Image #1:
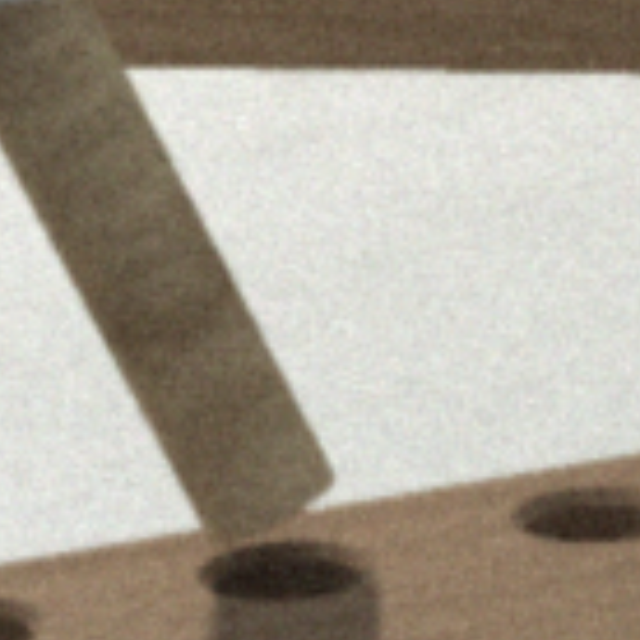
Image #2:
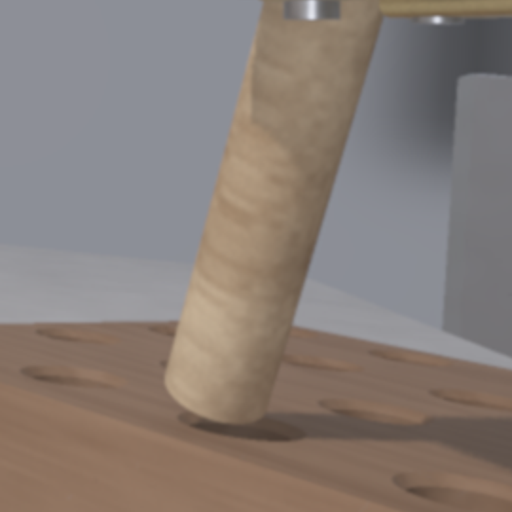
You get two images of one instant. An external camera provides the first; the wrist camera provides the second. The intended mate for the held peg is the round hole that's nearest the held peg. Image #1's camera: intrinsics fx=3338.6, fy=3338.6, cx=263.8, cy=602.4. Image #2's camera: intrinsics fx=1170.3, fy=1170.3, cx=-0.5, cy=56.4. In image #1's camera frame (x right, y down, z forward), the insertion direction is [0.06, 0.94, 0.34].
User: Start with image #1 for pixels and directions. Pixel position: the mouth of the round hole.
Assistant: [286, 570]

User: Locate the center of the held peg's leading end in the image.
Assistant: [272, 508]

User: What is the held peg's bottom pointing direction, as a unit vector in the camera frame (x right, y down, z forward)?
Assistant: [0.45, 0.85, 0.25]

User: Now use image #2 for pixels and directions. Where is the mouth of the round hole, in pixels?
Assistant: [241, 425]

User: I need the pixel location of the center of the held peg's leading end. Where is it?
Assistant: [215, 391]

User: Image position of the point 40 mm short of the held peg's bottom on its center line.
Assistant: [295, 105]

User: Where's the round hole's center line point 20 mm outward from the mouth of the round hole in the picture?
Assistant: [253, 271]

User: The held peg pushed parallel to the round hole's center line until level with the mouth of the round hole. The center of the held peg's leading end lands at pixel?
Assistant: [213, 426]

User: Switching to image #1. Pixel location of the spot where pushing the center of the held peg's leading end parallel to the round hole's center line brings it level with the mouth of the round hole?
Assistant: [275, 553]

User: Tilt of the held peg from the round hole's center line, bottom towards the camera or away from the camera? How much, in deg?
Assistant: towards, 3.7 deg

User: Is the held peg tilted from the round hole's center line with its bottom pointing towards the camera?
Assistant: yes

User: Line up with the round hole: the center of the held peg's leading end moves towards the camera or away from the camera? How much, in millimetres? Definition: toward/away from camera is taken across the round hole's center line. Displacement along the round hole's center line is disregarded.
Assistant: towards, 5 mm

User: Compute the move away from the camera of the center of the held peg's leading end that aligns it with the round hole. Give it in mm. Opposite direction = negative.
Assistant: -5

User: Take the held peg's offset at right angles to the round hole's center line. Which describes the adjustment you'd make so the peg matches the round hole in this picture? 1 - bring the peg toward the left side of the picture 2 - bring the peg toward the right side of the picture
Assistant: 2

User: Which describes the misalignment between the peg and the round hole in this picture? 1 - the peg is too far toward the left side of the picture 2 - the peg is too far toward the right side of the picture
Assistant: 1
